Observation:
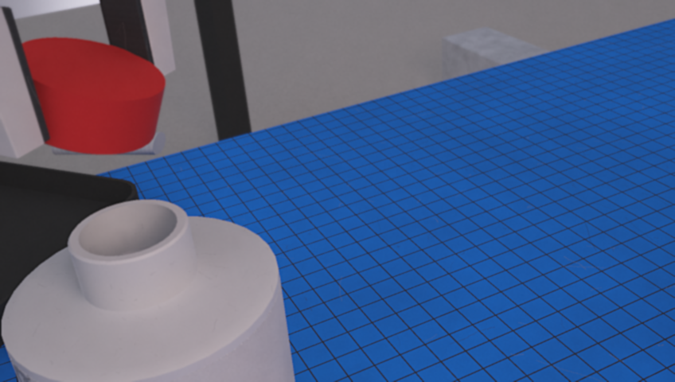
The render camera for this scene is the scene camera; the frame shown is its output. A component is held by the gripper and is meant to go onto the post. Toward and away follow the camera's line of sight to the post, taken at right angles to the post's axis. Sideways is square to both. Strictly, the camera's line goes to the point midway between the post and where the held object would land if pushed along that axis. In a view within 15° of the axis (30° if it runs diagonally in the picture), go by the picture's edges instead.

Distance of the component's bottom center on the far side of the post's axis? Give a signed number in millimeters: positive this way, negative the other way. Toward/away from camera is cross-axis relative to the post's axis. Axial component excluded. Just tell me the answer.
4.4

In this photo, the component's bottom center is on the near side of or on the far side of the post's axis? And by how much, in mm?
far side, 4.4 mm
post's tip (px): (128, 228)
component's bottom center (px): (83, 119)
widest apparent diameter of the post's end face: 118 px
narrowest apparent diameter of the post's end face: 56 px
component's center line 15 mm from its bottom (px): (91, 68)
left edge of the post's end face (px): (69, 243)
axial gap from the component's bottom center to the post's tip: 33.5 mm
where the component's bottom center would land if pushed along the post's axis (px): (112, 224)
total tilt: 21.8°
